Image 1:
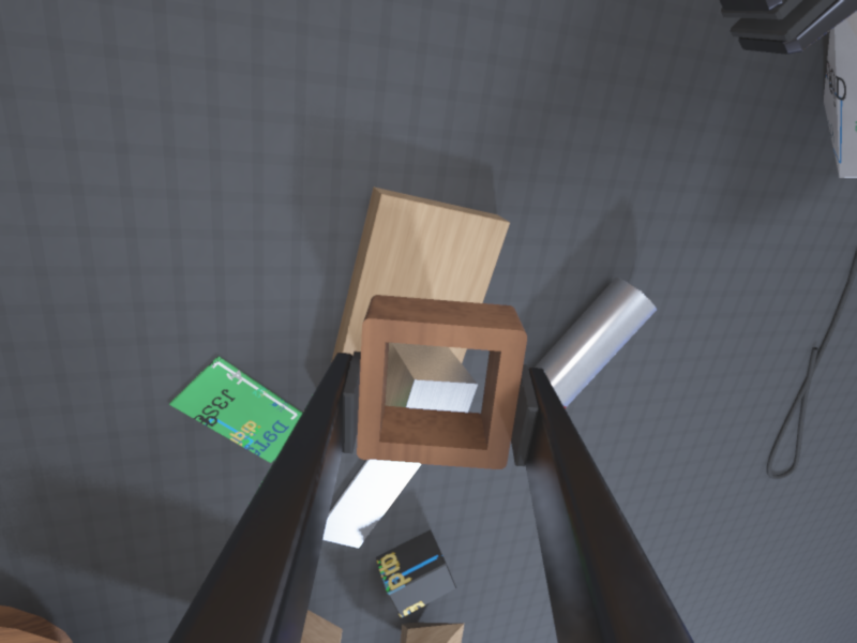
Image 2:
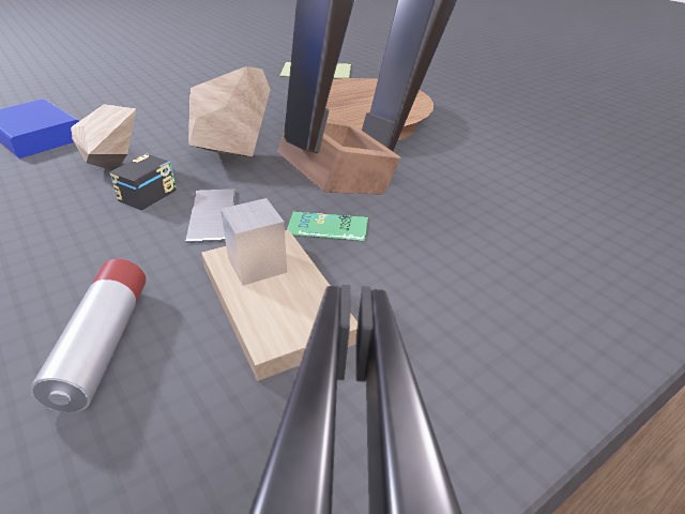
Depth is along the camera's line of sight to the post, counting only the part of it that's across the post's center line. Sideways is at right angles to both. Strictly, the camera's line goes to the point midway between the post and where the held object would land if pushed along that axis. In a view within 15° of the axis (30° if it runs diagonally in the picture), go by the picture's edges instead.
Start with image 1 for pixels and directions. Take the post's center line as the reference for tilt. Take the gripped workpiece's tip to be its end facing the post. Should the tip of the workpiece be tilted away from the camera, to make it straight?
No
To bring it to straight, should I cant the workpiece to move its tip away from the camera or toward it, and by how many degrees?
Tip toward the camera, 16°
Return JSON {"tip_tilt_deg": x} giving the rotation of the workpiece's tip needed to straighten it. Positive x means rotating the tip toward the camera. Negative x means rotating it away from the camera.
{"tip_tilt_deg": 16}
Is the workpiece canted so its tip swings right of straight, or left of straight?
Right
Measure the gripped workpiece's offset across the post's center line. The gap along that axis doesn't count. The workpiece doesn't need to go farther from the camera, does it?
Yes, it does.
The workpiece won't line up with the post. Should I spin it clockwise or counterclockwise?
Spin it 11° clockwise.
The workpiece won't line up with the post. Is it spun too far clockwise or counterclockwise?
It's spun 11° too far counterclockwise.
